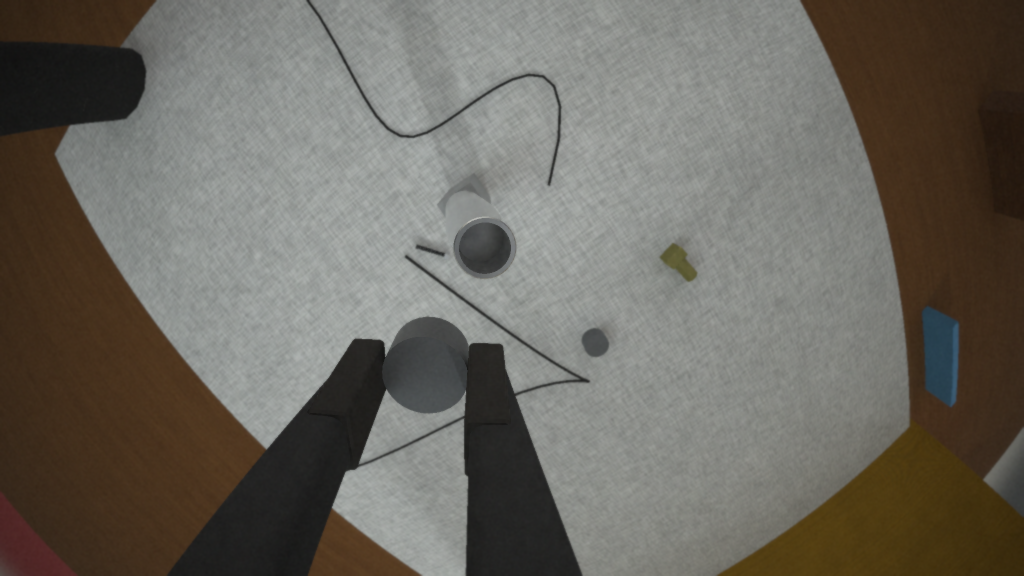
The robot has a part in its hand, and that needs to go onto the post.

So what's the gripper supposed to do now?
Swing the part's rear end 5.1 degrees right, pivoting on its leading end. Shift the part 17.1 mm right and 24.2 mm closer to the camera. Then guide it straight on.

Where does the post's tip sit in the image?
[485, 248]

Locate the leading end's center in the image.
[430, 352]

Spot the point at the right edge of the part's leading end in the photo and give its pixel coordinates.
[469, 349]

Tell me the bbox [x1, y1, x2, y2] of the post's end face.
[453, 216, 516, 279]

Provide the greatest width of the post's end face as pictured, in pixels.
64 px

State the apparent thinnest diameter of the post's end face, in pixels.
62 px

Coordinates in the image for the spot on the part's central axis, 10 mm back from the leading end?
[426, 370]

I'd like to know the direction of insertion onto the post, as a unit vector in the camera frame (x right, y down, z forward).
[-0.15, -0.26, 0.95]

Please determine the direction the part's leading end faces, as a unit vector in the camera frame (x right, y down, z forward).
[-0.06, -0.28, 0.96]

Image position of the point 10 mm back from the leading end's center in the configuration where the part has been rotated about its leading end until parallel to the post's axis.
[429, 369]

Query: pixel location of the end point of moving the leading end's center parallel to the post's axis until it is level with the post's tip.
[431, 340]
